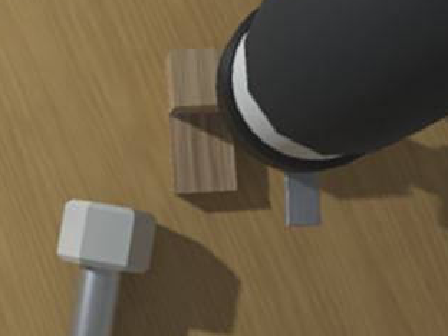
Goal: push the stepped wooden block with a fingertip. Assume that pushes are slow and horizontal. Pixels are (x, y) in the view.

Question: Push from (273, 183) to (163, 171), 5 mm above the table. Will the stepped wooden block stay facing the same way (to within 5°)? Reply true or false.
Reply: false
